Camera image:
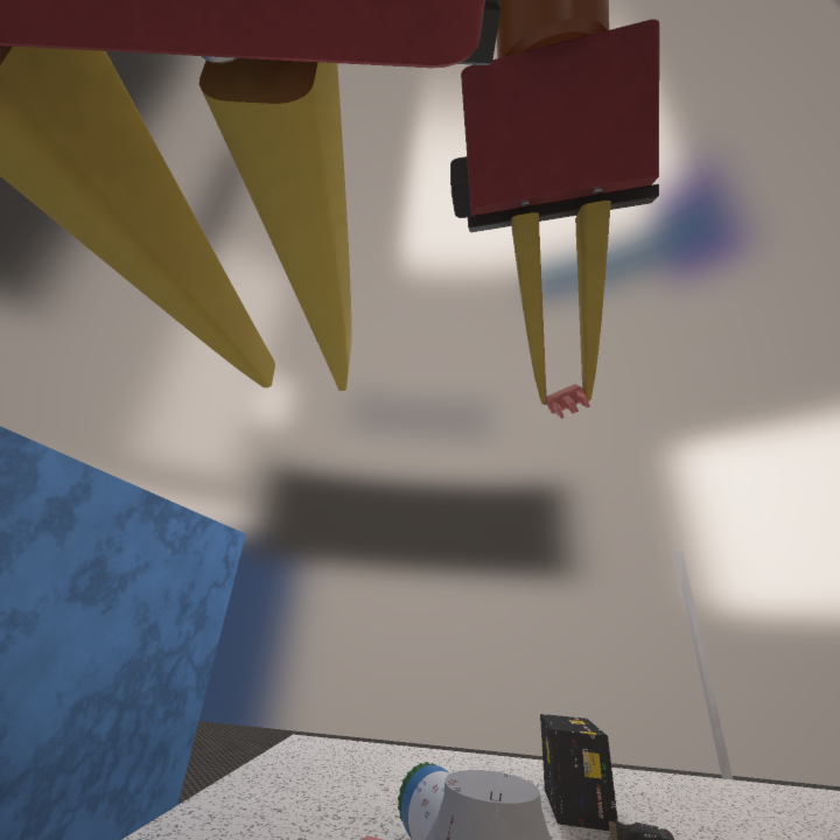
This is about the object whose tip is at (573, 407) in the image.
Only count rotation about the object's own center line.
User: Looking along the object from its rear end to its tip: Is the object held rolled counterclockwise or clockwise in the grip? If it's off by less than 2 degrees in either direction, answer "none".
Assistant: Clockwise
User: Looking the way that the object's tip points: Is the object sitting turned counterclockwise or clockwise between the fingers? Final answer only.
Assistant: Clockwise
